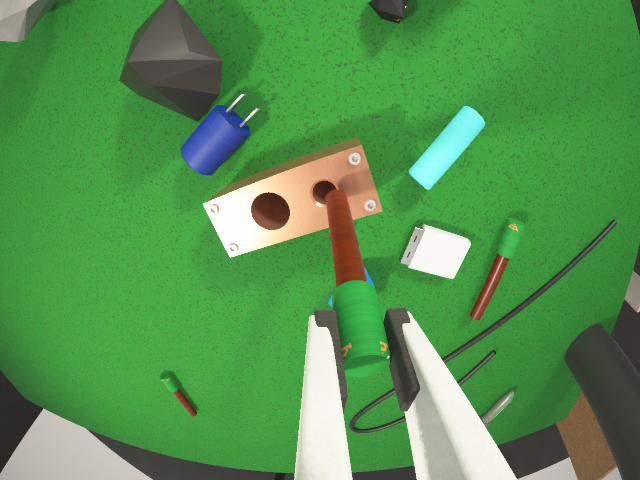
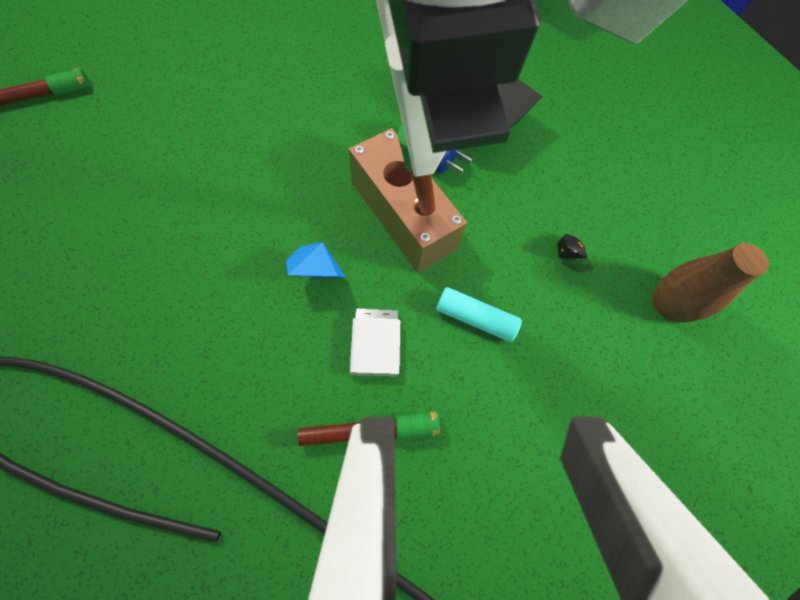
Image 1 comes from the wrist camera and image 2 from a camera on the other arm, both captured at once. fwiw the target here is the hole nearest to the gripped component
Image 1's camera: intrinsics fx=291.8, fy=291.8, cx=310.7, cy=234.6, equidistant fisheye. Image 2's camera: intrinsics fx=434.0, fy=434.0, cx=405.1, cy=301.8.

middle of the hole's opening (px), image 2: (424, 206)
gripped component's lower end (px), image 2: (427, 207)
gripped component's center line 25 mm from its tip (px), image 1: (342, 229)

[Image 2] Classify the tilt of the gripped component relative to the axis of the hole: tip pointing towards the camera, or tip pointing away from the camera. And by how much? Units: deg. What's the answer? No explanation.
12 deg away

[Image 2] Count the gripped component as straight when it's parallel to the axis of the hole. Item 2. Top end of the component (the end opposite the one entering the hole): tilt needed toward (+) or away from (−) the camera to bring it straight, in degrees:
-12°
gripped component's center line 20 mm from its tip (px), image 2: (425, 194)
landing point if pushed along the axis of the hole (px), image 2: (426, 214)
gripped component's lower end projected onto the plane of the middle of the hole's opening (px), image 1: (336, 193)
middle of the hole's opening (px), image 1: (324, 193)
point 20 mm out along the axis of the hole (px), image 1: (321, 205)
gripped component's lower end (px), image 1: (336, 198)
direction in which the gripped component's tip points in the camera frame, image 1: [-0.03, -0.62, 0.79]

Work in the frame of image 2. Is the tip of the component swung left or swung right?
It's swung right.

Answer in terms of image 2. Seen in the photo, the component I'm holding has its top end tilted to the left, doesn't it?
Yes

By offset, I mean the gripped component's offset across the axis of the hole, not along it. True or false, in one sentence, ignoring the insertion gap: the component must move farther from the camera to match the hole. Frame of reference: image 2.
True, it must move farther from the camera.

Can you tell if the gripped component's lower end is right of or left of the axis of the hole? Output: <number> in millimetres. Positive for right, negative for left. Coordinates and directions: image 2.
+2.5

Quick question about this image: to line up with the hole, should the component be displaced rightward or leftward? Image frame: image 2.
It should be displaced leftward.
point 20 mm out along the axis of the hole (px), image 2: (427, 189)
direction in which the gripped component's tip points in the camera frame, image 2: [0.13, 0.18, 0.97]

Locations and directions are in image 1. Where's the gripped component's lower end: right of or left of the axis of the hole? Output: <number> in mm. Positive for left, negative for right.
-6.3
